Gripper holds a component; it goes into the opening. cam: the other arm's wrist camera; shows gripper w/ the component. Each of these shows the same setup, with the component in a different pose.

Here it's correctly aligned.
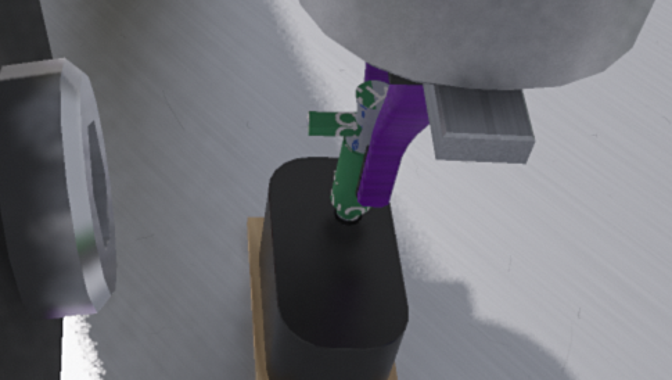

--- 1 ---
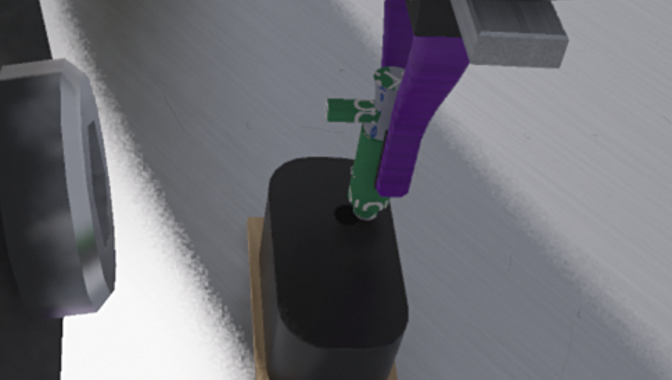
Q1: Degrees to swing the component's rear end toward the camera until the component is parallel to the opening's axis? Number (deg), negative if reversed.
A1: 8

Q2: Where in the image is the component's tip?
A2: (365, 211)

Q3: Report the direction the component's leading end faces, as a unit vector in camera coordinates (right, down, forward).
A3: [-0.03, 0.75, 0.66]

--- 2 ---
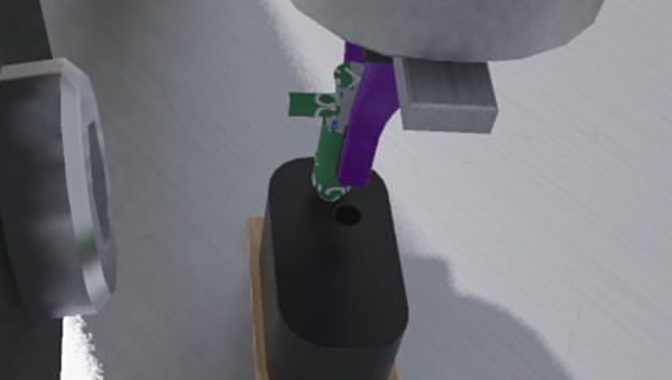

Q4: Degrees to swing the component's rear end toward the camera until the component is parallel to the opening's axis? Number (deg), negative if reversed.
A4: 0

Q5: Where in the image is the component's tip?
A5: (329, 192)

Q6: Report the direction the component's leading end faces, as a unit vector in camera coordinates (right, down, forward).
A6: [-0.01, 0.65, 0.76]

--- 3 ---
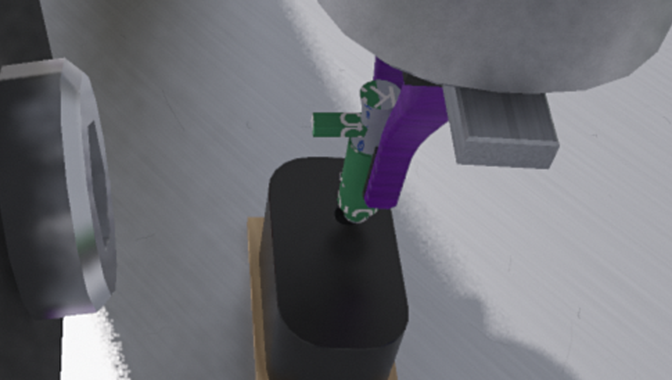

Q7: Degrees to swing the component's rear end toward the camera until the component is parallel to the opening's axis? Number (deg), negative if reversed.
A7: 0

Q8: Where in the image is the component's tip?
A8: (356, 213)

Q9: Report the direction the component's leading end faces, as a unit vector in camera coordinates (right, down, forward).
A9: [0.01, 0.65, 0.76]

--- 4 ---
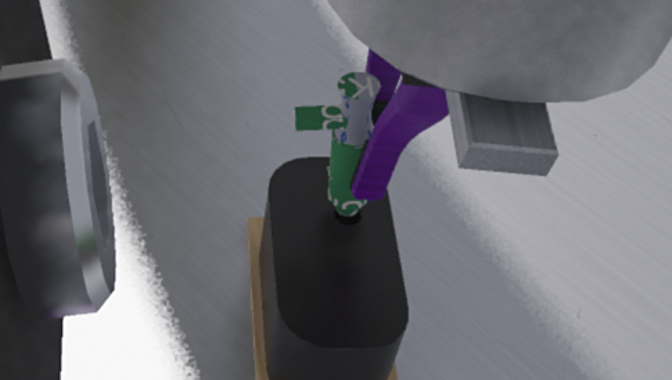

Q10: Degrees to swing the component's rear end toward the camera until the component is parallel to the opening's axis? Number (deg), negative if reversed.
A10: 1

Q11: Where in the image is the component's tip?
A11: (347, 207)

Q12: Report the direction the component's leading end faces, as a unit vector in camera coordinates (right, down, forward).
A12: [0.07, 0.68, 0.73]

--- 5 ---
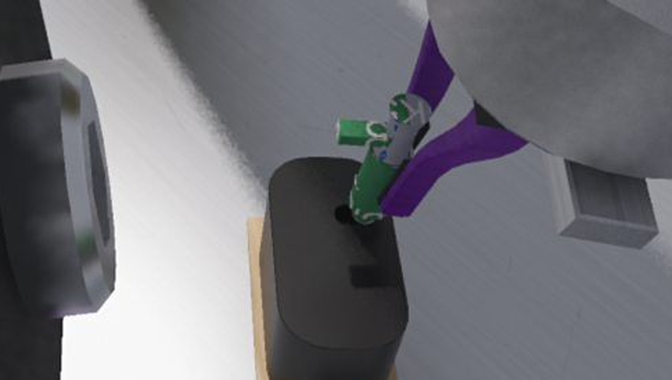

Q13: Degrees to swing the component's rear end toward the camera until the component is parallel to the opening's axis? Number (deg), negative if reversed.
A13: -3

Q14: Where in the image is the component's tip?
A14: (363, 214)

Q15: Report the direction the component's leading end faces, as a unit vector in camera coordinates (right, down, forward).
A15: [-0.09, 0.58, 0.81]

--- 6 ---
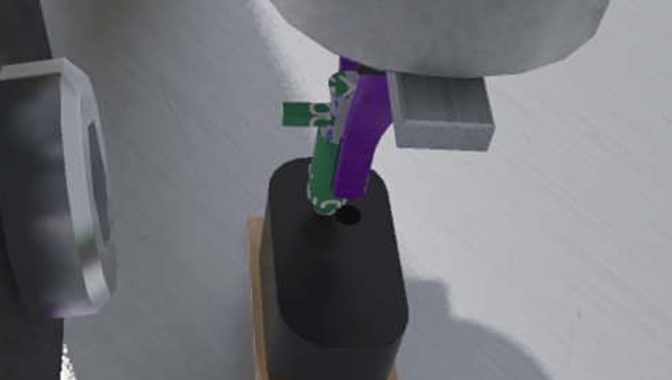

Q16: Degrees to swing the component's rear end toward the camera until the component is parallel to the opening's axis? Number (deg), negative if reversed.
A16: 2

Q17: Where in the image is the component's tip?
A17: (324, 206)

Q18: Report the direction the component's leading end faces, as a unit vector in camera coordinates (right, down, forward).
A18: [-0.01, 0.67, 0.74]

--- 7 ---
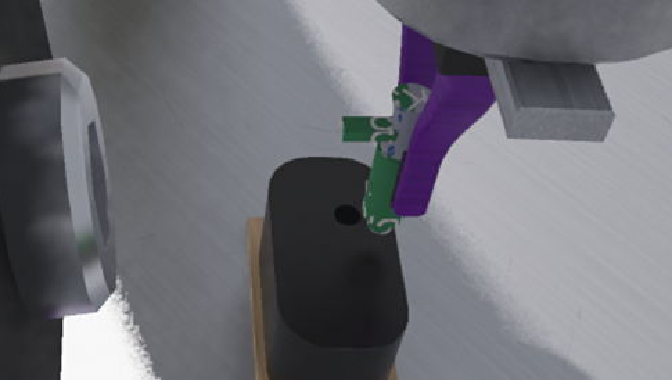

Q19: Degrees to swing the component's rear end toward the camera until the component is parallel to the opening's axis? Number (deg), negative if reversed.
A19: 3

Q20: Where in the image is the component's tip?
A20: (379, 225)

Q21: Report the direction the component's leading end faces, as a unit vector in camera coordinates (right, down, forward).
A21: [-0.02, 0.69, 0.73]
